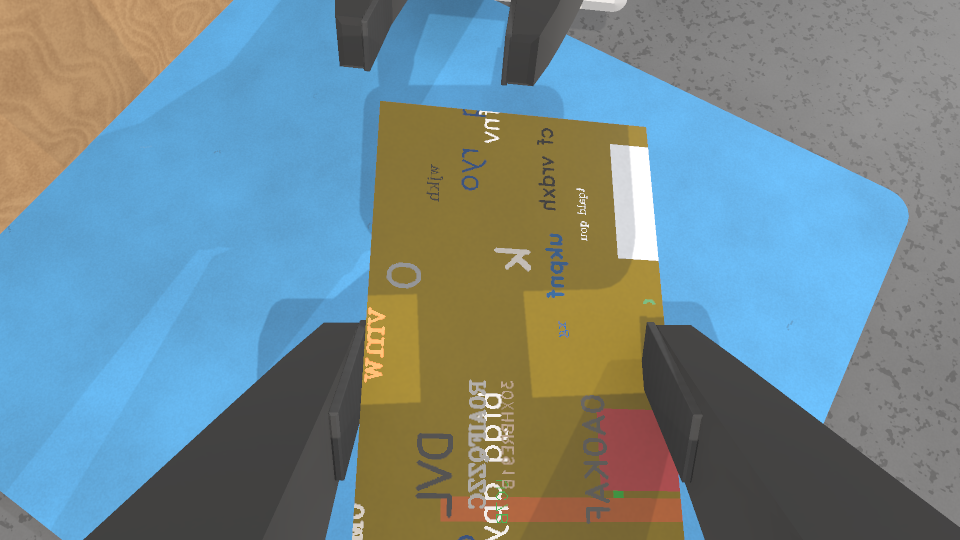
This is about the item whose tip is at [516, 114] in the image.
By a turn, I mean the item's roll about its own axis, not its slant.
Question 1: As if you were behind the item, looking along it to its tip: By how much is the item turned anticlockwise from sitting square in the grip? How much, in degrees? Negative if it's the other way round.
-9

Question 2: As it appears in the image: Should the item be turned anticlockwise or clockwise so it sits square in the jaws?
Anticlockwise
